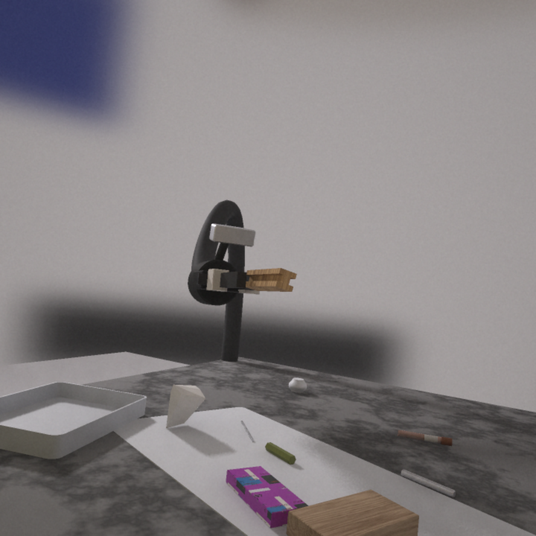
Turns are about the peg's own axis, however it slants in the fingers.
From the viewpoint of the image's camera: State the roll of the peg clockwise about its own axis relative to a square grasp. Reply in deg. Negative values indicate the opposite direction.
12
